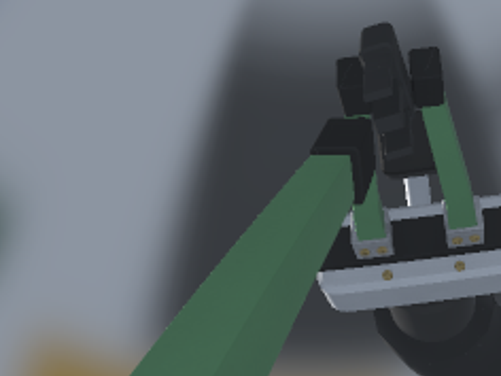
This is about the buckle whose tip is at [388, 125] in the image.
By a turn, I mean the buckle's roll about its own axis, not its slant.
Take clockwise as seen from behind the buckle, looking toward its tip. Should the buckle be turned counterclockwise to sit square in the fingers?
Yes
